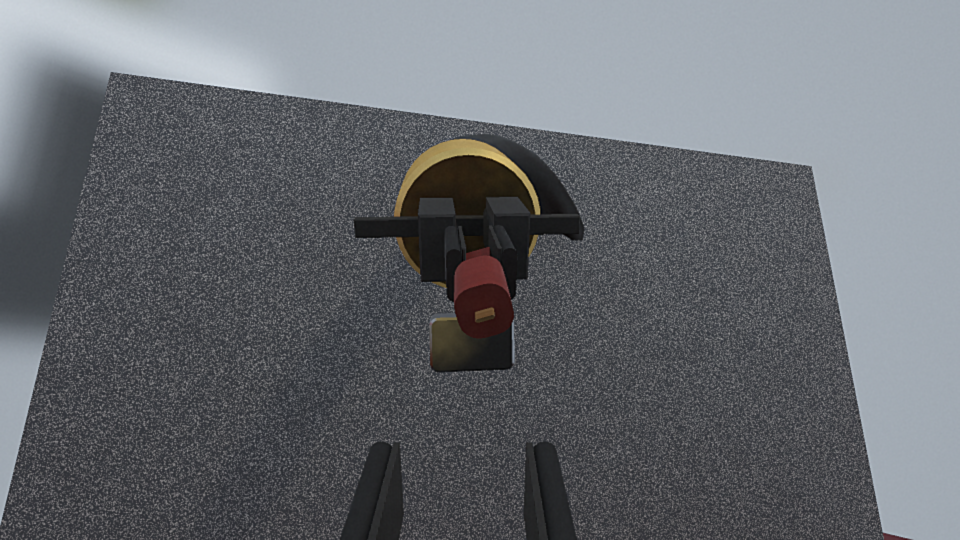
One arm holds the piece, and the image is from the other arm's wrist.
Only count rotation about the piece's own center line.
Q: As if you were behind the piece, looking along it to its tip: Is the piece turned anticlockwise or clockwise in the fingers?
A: Clockwise
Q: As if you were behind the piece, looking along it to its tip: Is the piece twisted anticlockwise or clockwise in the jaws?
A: Clockwise
